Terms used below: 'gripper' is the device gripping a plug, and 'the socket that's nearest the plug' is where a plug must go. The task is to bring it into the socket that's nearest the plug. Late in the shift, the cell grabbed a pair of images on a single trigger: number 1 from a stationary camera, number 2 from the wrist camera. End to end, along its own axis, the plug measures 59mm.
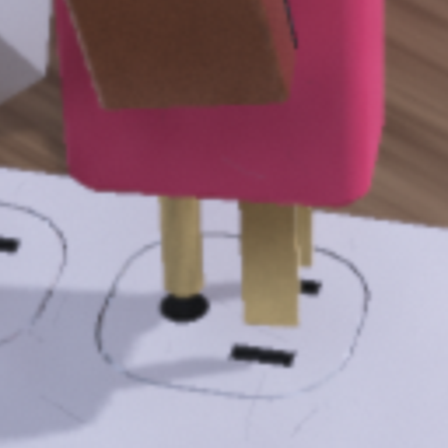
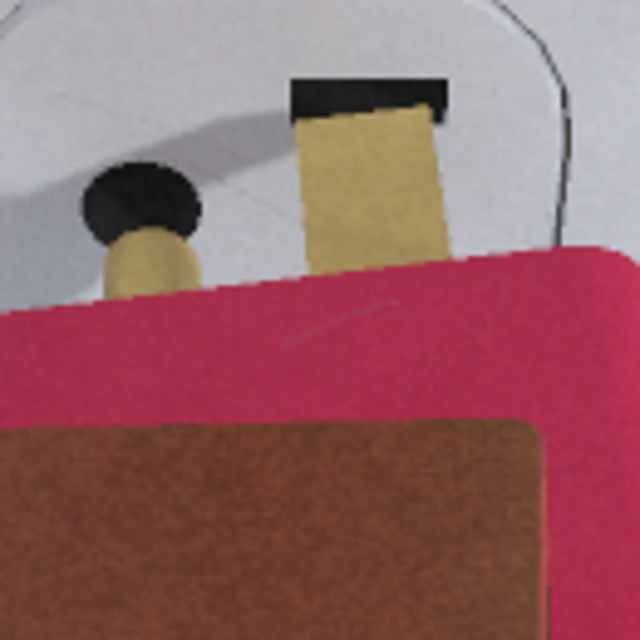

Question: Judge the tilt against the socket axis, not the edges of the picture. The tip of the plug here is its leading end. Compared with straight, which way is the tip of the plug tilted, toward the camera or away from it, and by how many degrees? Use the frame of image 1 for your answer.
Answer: Toward the camera, 8°

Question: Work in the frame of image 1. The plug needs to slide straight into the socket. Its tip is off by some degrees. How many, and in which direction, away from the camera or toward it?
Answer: 8 degrees, toward the camera.

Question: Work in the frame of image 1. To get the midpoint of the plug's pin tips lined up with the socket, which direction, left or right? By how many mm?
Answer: left, 0.4 mm

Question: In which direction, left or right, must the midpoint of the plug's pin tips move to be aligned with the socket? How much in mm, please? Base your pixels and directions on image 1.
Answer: left, 0.4 mm

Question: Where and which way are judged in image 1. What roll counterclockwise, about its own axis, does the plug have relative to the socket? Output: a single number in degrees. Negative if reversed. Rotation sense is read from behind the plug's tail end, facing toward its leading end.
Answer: +7
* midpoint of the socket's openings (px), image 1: (233, 313)
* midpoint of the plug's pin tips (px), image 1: (234, 291)
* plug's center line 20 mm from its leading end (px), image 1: (228, 138)
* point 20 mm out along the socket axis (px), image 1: (221, 176)
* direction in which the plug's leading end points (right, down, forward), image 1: [-0.05, 0.75, 0.66]
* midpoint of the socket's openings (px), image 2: (261, 208)
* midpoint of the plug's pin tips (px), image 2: (271, 251)
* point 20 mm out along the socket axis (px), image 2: (279, 501)
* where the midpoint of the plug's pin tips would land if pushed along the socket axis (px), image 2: (269, 206)
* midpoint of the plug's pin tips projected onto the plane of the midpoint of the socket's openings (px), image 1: (236, 313)
